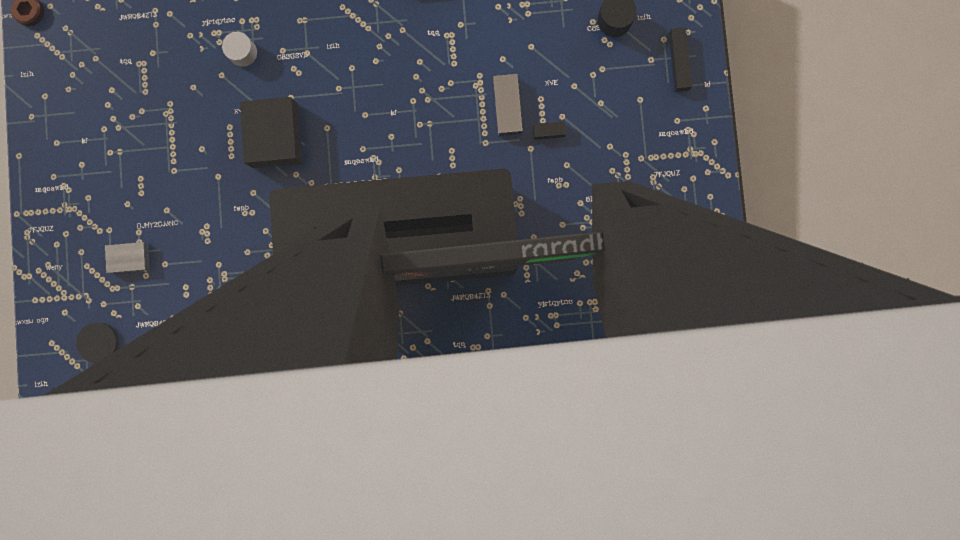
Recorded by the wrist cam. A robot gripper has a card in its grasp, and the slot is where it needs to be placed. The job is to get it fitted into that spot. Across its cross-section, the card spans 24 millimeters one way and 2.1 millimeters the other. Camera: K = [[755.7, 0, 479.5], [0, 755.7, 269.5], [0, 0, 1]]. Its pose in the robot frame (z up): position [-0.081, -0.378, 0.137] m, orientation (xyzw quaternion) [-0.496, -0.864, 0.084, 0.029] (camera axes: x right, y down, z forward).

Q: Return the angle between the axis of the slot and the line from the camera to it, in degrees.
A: 10.5

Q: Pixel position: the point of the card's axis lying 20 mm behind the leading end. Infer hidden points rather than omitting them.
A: (490, 256)

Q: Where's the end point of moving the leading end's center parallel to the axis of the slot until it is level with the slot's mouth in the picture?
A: (488, 263)

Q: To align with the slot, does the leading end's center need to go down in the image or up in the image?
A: Up

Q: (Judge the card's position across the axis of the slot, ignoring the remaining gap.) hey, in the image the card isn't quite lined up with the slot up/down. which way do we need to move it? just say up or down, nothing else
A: up

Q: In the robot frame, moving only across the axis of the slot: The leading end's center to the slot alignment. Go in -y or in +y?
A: -y

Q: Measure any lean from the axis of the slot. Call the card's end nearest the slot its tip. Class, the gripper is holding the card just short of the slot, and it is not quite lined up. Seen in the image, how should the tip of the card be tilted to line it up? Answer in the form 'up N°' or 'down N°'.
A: down 2.5°

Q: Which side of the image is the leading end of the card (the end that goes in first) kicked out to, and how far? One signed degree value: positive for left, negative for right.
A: 1.6°

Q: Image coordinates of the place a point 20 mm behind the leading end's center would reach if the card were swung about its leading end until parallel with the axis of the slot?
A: (486, 249)

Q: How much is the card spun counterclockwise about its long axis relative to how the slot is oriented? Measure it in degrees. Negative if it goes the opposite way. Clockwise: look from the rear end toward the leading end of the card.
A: +1.0

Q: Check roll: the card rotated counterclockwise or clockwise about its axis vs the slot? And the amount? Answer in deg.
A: 1.0 degrees counterclockwise

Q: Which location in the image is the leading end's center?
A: (488, 261)

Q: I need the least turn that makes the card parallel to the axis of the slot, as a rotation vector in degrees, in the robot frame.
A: [3, -1, 0]

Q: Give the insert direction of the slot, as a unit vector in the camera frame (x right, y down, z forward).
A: [0.02, 0.07, 1.00]

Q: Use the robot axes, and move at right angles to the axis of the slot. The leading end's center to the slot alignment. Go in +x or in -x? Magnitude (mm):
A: 3 mm +x

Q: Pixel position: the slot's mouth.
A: (393, 229)

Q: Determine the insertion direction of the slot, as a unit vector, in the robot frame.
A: [-0.09, -0.06, -0.99]

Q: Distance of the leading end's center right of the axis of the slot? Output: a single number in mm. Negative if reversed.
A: +15

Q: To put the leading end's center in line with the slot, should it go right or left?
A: Left

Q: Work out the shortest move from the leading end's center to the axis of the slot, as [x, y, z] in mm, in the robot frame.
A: [2.9, -15.4, 0.7]
